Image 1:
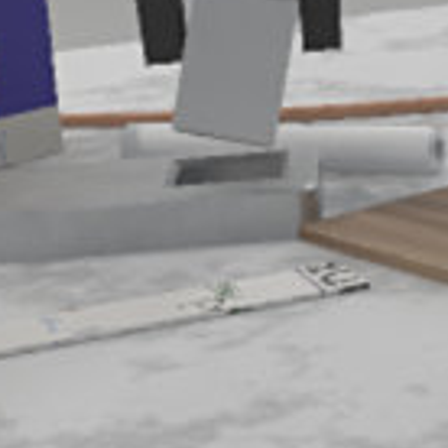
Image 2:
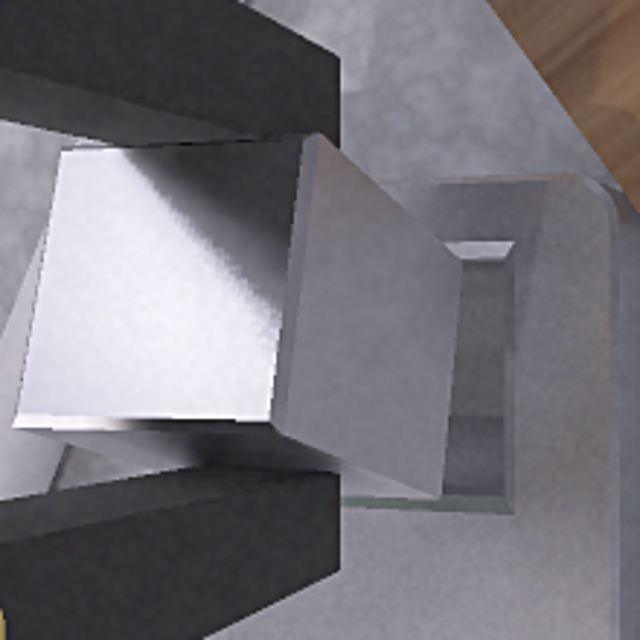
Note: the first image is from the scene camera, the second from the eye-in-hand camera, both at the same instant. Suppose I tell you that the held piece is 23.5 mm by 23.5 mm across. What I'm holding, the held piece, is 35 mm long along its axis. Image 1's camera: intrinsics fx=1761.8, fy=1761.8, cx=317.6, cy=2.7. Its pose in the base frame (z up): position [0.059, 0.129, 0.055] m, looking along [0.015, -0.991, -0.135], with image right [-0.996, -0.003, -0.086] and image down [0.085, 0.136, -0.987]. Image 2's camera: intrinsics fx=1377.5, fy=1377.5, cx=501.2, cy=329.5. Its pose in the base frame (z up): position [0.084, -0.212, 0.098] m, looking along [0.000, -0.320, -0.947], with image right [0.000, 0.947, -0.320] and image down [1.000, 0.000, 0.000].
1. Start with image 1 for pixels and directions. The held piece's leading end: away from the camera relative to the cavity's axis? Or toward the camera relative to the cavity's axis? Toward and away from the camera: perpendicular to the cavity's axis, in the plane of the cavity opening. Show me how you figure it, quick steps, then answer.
Image 1: leading end at (225, 129), cavity at (228, 168)
Image 2: leading end at (344, 378), cavity at (388, 376)
Let g be the gap along the axis, d the offset away from image 1's camera, and s the offset to the right in image 1
s ≈ 0.1 mm
In image 1 it looks 8.8 mm out along the axis: 0.98 g + 0.22 d = 8.8
In image 2 it looks 4.3 mm out along the axis: 0.4 g + 0.92 d - 0.01 s = 4.3
Solving: g = 8.8 mm, d = 0.9 mm
=> Away
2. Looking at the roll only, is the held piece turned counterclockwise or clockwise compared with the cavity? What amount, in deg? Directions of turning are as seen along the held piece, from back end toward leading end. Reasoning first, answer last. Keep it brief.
Across its leading end, its midline runs from (178, 121) to (271, 137)
Matched to the cavity, that would run from (178, 121) to (271, 137)
So it's rolled about 0°
=> 0°
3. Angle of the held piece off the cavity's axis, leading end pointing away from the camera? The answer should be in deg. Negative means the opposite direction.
1
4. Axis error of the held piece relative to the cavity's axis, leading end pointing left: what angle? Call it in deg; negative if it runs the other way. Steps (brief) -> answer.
Leading end at (225, 129)
30 mm back along its center line: (246, 3)
If it were straight, that would be at (212, 1)
The difference has a component of 33.5 px right
At about 4.38 px/mm, that's 33.5 / 4.38 = 7.6 mm
Its back end leans asin(7.6 / 30) = 15° that way, so its leading end points left
=> 15
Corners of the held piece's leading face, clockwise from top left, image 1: (182, 112), (272, 128), (270, 148), (174, 131)
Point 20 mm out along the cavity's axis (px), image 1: (220, 83)
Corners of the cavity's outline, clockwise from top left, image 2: (282, 260), (499, 256), (499, 498), (282, 489)
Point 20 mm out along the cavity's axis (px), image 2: (301, 383)
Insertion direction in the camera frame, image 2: [0.32, 0.00, 0.95]
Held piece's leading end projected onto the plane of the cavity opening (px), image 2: (380, 375)
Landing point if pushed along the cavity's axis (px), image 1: (228, 167)
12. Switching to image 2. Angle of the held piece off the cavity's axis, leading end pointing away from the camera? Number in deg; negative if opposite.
1
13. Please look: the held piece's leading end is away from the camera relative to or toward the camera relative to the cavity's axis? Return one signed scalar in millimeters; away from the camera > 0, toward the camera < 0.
0.9
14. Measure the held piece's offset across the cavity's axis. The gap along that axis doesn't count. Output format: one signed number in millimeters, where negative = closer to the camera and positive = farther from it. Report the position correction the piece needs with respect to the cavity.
-0.9
